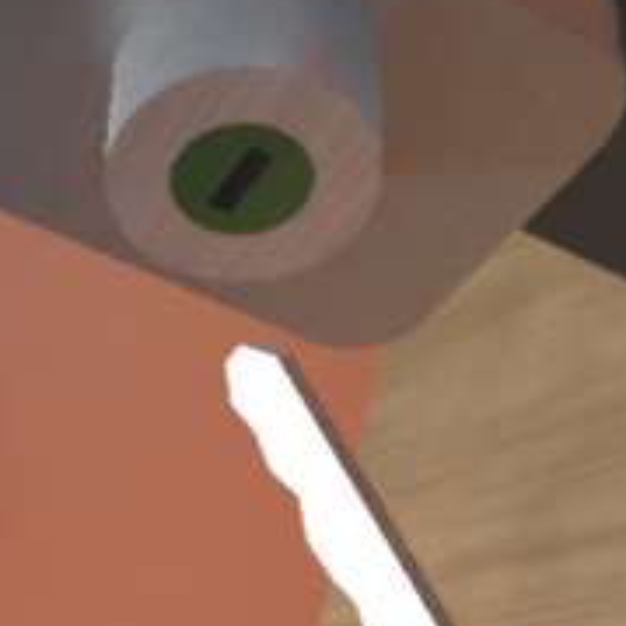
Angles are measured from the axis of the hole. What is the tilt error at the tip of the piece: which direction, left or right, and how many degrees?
Left, 29.2°
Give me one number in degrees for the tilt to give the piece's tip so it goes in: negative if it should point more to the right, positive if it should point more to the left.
-29.2°
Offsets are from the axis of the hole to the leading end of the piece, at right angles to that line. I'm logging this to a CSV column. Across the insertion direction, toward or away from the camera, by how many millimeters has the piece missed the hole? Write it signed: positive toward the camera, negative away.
-1
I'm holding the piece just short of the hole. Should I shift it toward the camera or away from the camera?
I should shift it toward the camera.
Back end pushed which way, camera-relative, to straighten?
Toward the camera.
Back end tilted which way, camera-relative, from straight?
Away from the camera.
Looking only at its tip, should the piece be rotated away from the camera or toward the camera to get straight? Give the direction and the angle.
Away from the camera, 18.7°
